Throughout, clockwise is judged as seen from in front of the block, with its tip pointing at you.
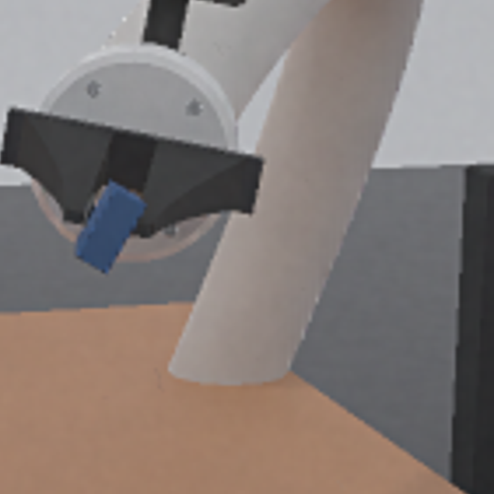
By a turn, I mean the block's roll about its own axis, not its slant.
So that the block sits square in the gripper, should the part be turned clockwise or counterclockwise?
counterclockwise

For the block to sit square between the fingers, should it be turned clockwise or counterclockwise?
counterclockwise

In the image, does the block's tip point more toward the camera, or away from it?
toward
